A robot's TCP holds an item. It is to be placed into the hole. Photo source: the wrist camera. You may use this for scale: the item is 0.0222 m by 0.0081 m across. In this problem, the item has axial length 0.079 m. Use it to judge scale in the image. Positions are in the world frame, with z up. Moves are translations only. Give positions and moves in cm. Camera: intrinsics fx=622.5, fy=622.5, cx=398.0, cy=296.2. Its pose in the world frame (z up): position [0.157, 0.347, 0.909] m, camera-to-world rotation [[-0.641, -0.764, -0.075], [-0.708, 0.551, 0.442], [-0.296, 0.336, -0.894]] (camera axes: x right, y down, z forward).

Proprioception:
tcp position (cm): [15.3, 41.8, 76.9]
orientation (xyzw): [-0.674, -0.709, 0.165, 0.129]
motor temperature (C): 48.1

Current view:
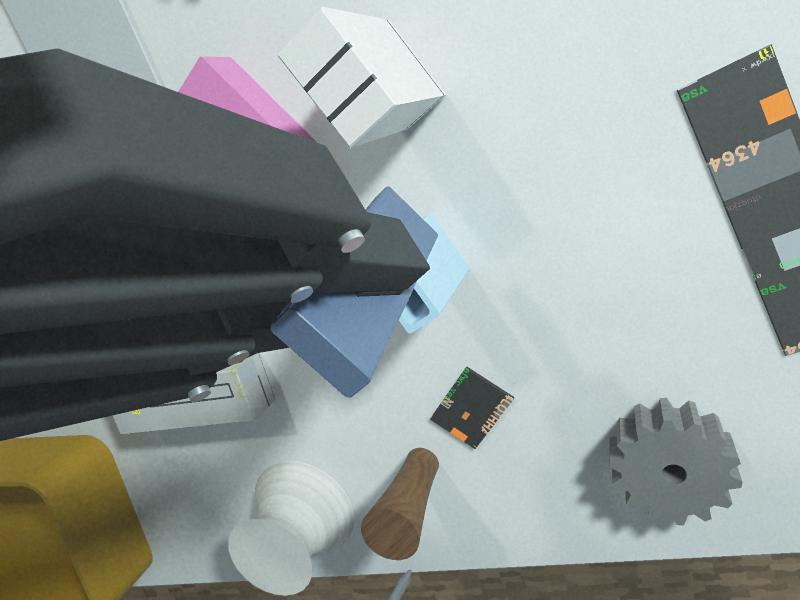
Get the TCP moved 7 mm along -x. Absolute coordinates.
[14.6, 41.8, 76.9]
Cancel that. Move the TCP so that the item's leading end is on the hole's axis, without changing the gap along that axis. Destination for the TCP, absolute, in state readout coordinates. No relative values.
[13.6, 43.7, 76.9]
